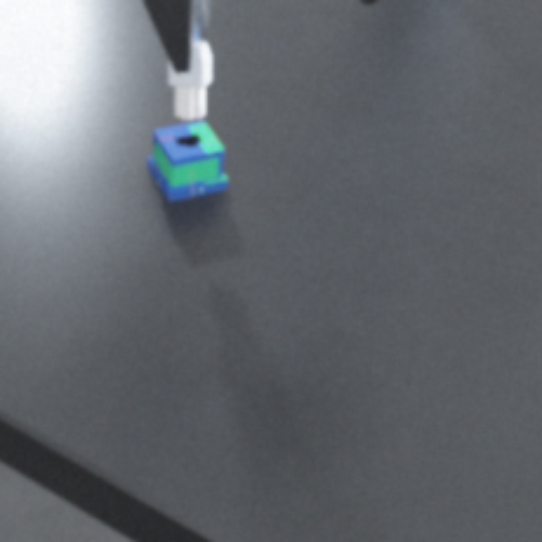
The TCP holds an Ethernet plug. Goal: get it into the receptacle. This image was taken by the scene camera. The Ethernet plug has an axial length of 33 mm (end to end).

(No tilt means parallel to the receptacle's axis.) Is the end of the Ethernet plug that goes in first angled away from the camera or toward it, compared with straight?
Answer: toward

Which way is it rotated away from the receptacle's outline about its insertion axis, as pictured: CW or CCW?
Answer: CW

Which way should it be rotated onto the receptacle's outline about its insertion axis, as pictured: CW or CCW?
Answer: CCW
